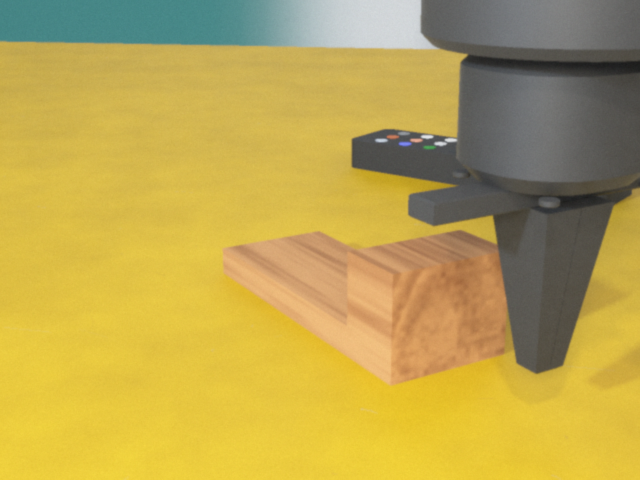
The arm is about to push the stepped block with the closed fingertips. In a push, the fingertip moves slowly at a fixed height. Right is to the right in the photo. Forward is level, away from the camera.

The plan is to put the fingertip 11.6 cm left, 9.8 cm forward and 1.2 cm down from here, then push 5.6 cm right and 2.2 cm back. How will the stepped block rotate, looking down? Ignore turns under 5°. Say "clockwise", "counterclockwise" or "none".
clockwise
